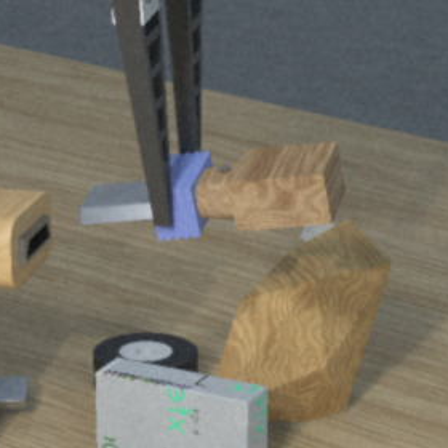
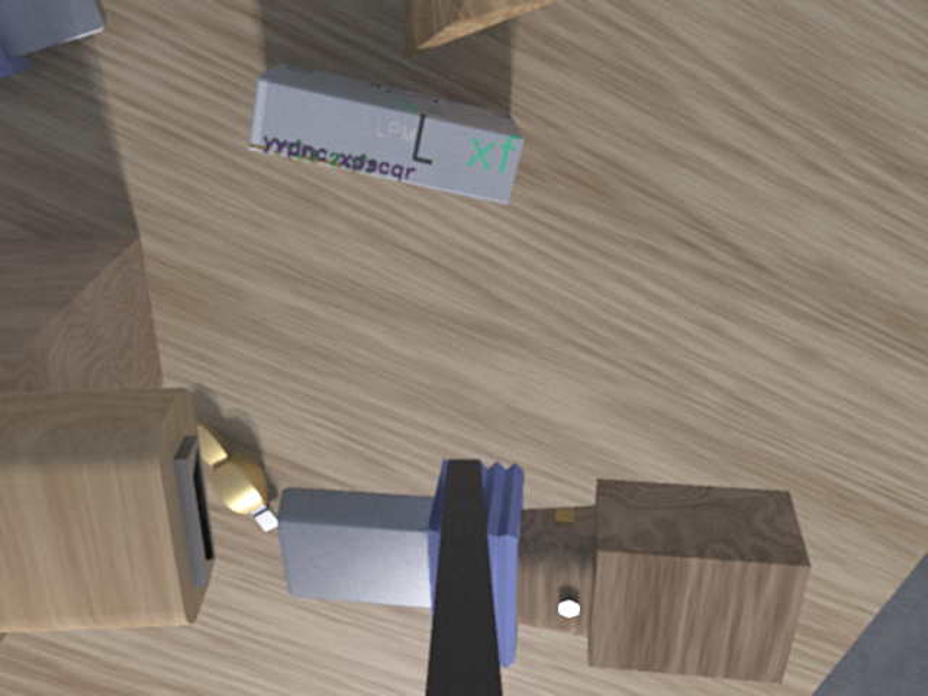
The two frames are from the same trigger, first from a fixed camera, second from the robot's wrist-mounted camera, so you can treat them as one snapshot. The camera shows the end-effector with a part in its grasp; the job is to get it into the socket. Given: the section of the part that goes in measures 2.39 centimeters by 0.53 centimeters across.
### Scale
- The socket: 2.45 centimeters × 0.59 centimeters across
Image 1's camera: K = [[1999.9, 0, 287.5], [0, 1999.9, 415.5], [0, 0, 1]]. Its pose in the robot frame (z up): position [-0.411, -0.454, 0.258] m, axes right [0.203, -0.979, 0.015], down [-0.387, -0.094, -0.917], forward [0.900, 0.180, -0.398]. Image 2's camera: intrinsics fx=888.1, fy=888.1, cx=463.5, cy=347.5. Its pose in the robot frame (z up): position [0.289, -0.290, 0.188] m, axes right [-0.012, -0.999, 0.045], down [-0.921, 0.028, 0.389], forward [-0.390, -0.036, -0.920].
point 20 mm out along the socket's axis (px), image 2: (310, 507)
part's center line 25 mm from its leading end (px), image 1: (160, 197)
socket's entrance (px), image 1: (38, 239)
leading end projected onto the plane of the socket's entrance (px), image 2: (184, 552)
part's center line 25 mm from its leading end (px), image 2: (429, 559)

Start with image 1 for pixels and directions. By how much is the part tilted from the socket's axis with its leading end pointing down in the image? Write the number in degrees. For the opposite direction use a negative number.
9

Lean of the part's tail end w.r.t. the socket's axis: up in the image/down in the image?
up
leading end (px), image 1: (88, 203)

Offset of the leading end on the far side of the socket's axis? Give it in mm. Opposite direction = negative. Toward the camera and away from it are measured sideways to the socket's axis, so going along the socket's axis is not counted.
-3.8

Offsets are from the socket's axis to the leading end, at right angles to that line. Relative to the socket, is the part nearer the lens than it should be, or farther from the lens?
Nearer
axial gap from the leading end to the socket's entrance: 17.6 mm
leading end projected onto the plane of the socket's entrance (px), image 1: (37, 199)

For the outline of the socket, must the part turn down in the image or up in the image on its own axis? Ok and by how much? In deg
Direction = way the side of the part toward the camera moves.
8 deg up

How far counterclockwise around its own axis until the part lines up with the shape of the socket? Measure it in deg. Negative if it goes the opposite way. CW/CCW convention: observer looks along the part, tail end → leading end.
-8
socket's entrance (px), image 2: (202, 511)
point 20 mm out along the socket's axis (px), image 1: (95, 244)

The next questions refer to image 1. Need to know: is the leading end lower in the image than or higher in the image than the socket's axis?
higher

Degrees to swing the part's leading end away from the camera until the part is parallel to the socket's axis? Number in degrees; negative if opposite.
-4

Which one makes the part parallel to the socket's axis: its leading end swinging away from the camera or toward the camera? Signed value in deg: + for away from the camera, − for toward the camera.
-4
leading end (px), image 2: (286, 548)
